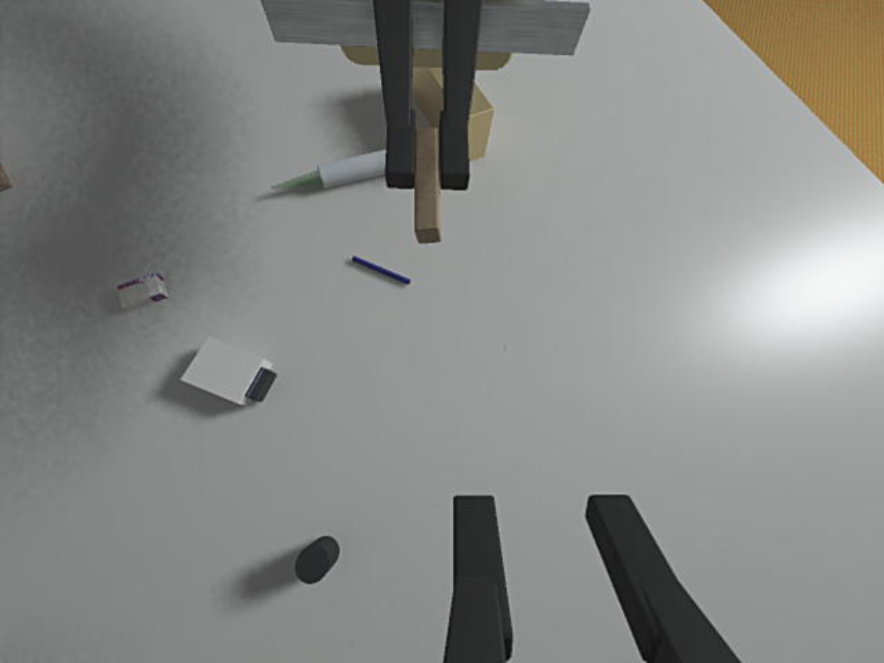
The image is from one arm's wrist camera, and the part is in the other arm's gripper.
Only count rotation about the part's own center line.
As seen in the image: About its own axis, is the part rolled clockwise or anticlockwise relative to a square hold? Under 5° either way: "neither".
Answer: anticlockwise
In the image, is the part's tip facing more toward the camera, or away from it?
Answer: toward
